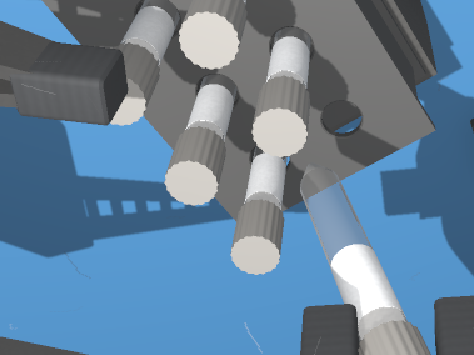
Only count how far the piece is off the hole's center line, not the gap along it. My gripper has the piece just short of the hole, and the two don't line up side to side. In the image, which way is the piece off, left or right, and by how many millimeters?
Left, 6 mm
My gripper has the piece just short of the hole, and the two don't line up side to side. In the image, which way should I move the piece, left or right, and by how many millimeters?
Right, 6 mm
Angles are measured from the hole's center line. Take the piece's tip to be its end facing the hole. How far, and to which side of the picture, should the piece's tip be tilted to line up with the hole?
15° to the right
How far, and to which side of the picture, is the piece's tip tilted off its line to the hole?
15° to the left
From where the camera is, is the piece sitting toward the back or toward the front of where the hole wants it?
front
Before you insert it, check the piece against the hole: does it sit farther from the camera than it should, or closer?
Closer
